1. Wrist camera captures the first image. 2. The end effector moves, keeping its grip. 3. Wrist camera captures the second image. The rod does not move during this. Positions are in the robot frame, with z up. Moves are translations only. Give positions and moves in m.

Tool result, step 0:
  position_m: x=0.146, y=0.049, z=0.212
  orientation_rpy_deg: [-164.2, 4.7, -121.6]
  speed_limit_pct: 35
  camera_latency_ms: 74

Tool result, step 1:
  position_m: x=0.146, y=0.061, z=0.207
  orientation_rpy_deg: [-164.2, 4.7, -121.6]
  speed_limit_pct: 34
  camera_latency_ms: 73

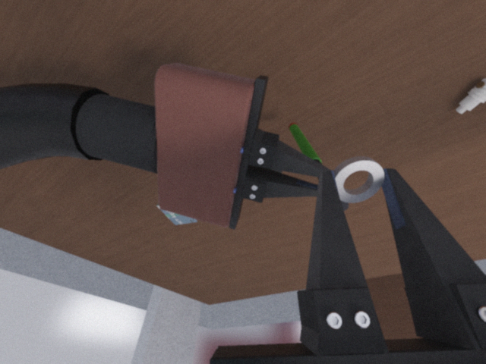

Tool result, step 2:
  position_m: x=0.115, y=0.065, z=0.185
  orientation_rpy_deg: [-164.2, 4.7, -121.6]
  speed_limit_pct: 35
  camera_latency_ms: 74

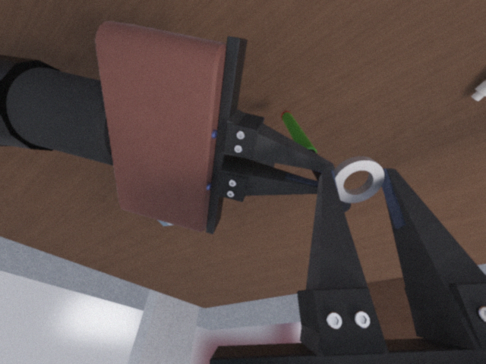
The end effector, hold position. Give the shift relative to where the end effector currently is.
x=0.000, y=0.000, z=0.000
